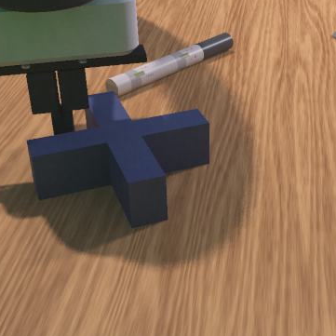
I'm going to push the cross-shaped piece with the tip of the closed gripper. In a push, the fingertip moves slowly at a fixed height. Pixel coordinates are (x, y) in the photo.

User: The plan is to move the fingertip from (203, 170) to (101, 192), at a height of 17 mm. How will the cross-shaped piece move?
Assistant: It slides, and turns clockwise by about 35° (seen from above).
